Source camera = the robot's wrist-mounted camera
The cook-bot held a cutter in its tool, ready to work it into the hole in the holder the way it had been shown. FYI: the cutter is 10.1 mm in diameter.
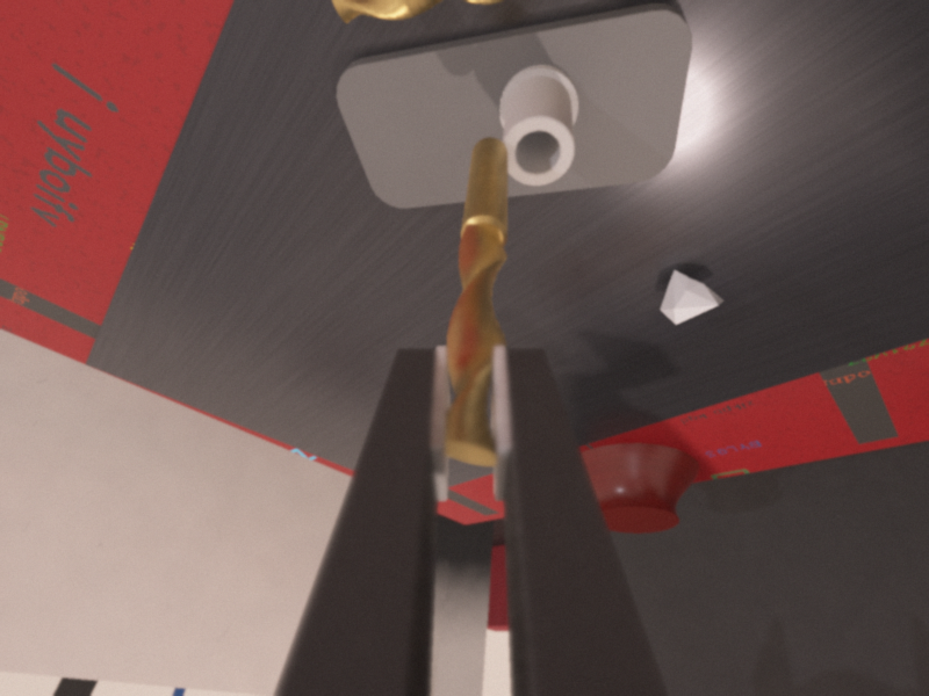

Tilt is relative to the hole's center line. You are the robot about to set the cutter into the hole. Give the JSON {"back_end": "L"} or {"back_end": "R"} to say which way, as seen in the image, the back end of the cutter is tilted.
{"back_end": "R"}
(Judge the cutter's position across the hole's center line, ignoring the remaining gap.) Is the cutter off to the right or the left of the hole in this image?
The left
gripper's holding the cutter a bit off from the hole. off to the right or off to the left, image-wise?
to the left
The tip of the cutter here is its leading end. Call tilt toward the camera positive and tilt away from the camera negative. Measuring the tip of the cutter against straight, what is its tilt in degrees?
-6.3°
